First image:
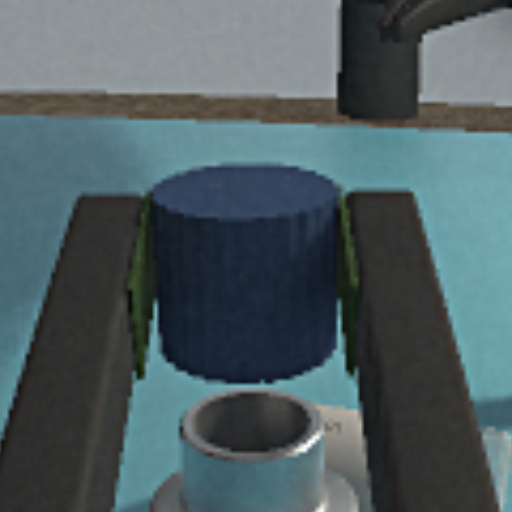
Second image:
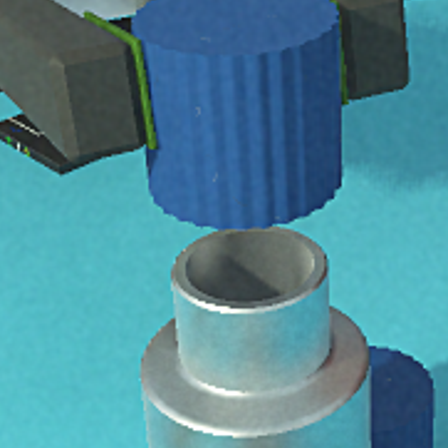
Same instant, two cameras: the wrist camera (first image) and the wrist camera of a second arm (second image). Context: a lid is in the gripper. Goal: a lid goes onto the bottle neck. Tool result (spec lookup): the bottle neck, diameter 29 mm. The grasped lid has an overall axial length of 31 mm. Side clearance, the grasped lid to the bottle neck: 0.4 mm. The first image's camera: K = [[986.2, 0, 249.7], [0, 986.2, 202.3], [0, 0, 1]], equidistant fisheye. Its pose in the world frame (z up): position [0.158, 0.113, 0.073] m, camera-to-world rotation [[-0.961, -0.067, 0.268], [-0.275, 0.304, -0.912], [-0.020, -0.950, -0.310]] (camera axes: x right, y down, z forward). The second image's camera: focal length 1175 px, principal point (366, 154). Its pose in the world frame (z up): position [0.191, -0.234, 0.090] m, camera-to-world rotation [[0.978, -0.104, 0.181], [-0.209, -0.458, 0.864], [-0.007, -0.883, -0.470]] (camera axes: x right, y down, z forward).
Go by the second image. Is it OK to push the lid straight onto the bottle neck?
Yes. It's lined up and straight, so slide it straight on.
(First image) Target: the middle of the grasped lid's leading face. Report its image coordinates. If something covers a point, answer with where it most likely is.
(248, 342)
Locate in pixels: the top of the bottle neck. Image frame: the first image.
(251, 421)
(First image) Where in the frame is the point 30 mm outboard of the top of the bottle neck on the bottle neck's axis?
(248, 283)
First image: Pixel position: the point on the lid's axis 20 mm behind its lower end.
(245, 245)
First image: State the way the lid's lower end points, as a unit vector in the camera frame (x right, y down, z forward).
[0.02, 0.95, 0.31]
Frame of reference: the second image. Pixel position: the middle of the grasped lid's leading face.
(246, 179)
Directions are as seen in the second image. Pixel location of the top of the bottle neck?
(249, 264)
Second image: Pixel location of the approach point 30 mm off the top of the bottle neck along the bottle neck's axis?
(240, 117)
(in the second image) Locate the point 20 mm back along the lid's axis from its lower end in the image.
(239, 76)
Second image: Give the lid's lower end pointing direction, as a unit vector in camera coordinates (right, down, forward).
[0.01, 0.88, 0.47]
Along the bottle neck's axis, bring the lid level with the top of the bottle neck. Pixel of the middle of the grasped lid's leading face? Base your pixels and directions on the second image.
(251, 263)
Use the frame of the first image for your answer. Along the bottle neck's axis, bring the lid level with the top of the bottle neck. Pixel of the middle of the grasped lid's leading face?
(249, 421)
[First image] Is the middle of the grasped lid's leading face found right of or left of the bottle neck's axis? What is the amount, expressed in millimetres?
0 mm
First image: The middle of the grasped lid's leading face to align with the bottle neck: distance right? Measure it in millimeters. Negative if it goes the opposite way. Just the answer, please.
0
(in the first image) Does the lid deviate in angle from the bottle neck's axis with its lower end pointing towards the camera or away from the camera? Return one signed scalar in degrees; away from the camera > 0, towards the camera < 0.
0
